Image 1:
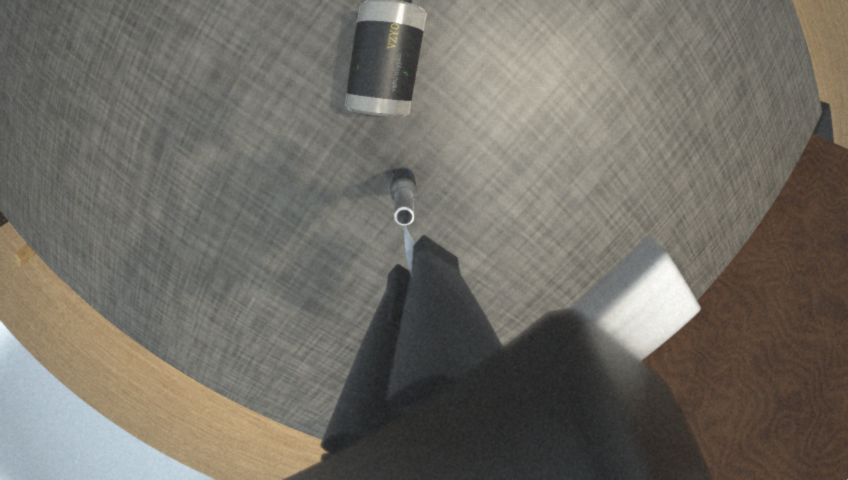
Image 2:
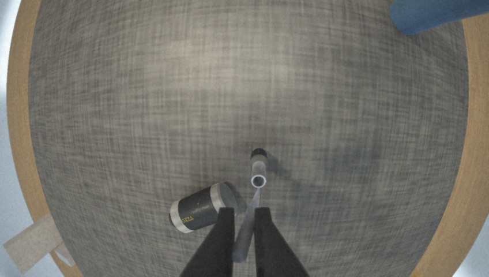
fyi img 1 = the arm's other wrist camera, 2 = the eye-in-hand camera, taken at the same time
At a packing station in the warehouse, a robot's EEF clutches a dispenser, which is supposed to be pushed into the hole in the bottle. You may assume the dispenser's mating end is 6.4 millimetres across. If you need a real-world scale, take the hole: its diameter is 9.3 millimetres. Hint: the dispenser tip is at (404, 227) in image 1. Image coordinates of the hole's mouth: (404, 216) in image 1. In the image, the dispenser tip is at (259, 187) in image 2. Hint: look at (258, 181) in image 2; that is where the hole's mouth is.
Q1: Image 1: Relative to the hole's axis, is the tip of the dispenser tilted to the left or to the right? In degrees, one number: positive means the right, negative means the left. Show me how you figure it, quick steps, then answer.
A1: Tip at (404, 227)
30 mm back along its center line: (412, 251)
If it were straight, that would be at (405, 255)
The difference has a component of 6.4 px to the right
At about 2.15 px/mm, that's 6.4 / 2.15 = 3.0 mm
Its rear end leans asin(3.0 / 30) = 6° that way, so its tip points to the left
=> -6

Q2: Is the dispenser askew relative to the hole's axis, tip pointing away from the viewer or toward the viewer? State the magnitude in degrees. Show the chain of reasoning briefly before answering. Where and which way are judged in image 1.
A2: If it were straight, the dispenser would be seen about 26° from end-on
It's seen about 23° from end-on
Its rear end leans 26 - 23 = 3° toward the viewer, so its tip points away from the viewer
=> 3 degrees away

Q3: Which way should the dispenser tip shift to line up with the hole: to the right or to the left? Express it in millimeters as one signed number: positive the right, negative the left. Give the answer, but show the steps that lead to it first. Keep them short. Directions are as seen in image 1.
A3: Tip at (404, 227), hole at (404, 216)
Gap along the axis ≈ 12.2 mm
Pushed straight in, it lands at (404, 217)
Its miss has a component of 0.2 px to the left
Scale that way ≈ 1.73 px/mm
Offset = 0.2 / 1.73 = 0.1 mm
=> 0.1
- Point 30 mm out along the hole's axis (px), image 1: (405, 241)
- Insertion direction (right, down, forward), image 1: [-0.07, -0.47, 0.88]
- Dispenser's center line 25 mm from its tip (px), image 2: (254, 204)
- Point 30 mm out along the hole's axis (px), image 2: (258, 200)
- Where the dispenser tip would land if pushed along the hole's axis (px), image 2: (259, 181)

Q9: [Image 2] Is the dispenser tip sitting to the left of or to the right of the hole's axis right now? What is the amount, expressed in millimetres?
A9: 0.6 mm right
